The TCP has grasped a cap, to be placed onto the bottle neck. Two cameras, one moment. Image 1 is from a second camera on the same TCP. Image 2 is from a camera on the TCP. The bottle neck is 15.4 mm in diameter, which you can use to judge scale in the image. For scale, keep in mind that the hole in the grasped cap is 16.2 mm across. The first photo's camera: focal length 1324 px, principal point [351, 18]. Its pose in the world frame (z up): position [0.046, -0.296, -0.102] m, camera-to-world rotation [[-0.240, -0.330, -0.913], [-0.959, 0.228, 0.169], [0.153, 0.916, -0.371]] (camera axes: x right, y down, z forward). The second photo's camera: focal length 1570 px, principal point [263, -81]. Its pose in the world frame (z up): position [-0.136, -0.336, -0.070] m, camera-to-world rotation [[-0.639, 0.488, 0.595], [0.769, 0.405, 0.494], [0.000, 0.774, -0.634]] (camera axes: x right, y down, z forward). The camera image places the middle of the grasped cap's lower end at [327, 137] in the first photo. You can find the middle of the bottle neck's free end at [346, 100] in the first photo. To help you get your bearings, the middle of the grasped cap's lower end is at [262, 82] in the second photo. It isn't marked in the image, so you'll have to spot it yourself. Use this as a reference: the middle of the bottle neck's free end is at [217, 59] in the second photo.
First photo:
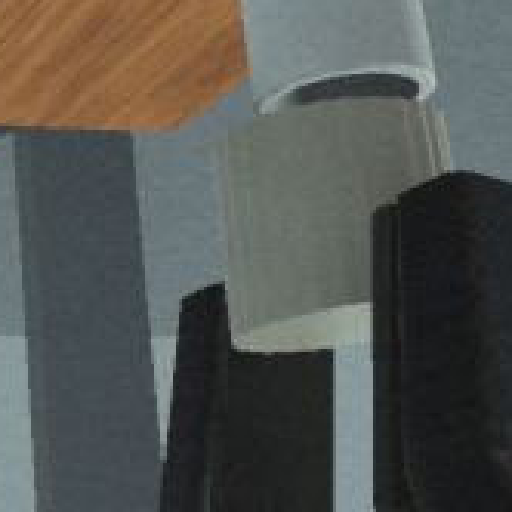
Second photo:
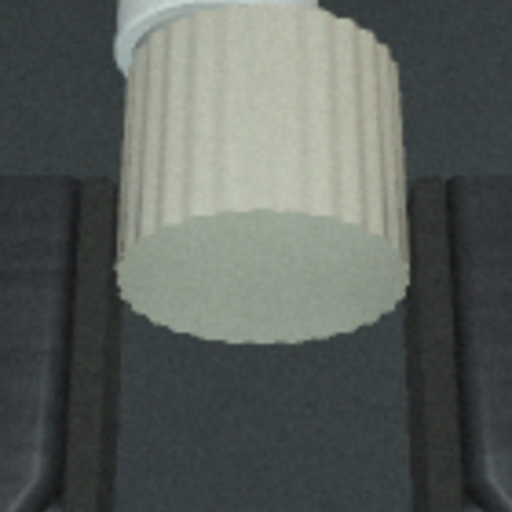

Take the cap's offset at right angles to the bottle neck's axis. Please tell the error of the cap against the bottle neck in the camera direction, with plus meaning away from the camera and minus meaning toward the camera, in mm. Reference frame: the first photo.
+2.7 mm
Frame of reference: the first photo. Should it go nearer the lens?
Yes
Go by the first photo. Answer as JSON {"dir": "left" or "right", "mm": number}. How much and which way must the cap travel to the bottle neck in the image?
{"dir": "right", "mm": 2.1}
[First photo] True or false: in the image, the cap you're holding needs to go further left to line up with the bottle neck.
False
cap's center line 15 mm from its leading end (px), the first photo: [354, 312]
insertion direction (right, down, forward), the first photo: [-0.15, -0.92, 0.37]
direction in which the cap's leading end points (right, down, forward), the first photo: [-0.15, -0.92, 0.37]
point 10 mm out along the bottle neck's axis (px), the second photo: [214, 175]
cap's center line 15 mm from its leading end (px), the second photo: [262, 266]
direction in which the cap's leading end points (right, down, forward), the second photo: [0.00, -0.77, 0.63]
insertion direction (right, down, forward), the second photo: [0.00, -0.77, 0.63]
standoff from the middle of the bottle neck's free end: 2.1 mm
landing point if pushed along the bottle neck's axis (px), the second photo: [262, 59]
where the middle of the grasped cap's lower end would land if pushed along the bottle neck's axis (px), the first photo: [323, 114]
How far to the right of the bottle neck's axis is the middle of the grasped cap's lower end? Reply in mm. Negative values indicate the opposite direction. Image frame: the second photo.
3.4
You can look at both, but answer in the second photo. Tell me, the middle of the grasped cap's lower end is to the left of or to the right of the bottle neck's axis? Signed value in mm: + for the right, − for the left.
3.4
